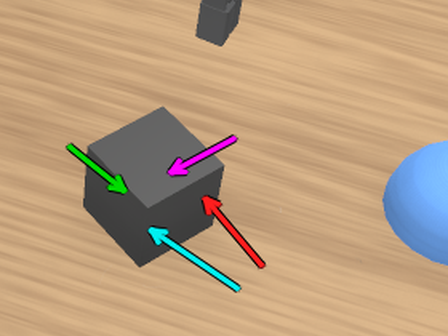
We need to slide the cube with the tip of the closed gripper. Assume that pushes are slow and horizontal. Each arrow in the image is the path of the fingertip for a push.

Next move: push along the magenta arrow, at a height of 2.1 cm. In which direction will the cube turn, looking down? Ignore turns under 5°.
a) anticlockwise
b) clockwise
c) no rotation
c

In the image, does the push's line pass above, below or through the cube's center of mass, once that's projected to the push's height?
Through it

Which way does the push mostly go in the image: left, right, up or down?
left
